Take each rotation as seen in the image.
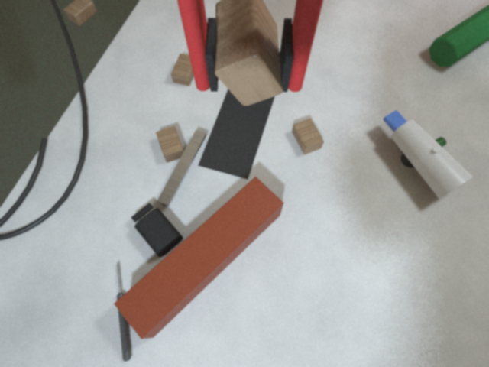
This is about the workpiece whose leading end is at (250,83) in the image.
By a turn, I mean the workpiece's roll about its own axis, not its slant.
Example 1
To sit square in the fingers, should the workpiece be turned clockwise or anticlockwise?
Clockwise
